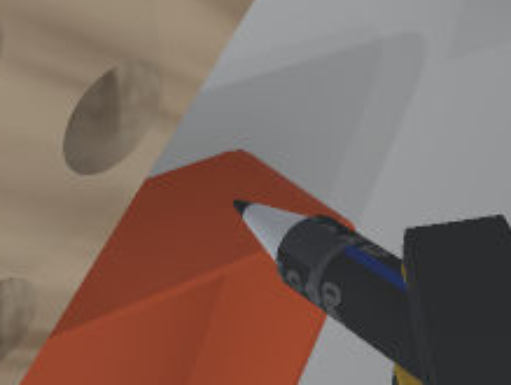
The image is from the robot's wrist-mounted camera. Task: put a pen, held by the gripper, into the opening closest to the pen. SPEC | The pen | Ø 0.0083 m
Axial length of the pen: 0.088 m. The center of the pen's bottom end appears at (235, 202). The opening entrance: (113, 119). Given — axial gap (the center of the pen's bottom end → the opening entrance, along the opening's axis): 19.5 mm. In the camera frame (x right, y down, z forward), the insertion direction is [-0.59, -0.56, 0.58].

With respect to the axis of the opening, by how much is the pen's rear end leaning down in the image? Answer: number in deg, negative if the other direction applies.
-1.4
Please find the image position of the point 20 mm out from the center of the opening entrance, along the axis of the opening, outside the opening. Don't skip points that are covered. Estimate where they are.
(230, 204)
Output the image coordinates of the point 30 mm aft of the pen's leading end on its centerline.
(391, 305)
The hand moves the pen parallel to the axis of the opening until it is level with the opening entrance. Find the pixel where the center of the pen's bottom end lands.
(122, 120)
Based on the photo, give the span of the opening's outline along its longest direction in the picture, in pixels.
132 px
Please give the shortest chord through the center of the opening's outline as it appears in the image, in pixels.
73 px
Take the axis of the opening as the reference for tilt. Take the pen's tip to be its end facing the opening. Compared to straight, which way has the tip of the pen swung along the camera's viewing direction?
Away from the camera
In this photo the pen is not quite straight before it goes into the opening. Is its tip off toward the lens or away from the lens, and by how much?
Away from the lens, 26.9°
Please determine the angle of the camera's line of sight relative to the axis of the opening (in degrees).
55.5°
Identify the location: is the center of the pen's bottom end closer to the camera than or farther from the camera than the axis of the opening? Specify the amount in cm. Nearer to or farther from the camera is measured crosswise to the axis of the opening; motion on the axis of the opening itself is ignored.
Farther, 0.18 cm
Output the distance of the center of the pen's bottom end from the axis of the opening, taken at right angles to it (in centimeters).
0.18 cm
